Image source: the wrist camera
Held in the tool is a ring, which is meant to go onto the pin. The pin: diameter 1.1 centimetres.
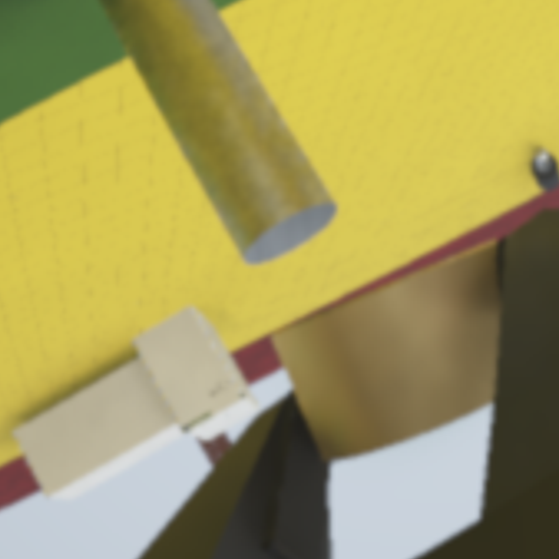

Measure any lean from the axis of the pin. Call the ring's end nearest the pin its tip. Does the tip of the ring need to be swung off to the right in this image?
No.

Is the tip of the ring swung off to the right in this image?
Yes.

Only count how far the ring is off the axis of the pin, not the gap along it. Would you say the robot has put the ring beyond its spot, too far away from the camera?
No

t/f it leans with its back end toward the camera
false

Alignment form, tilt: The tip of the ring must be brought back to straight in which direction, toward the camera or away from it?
The tip must be brought back 11° away from the camera.

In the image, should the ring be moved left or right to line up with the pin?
Left
